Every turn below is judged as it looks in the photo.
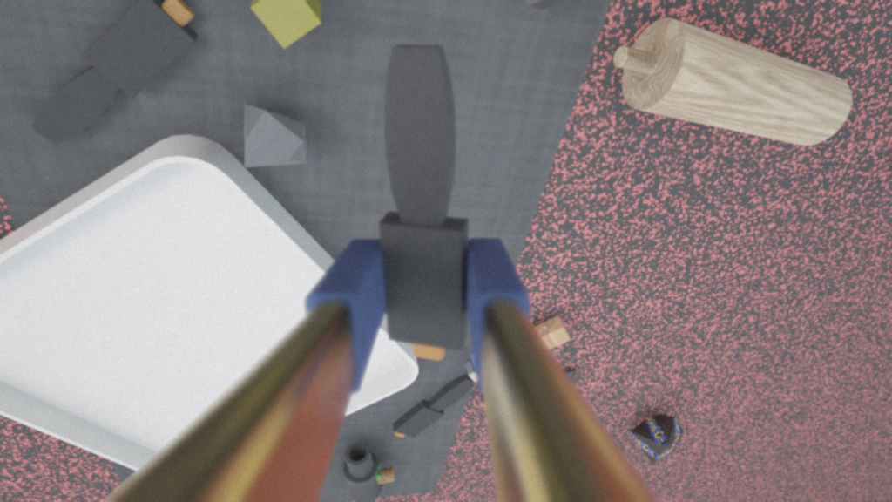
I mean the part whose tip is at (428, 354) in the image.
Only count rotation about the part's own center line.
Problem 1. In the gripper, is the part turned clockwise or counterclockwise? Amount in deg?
14° clockwise
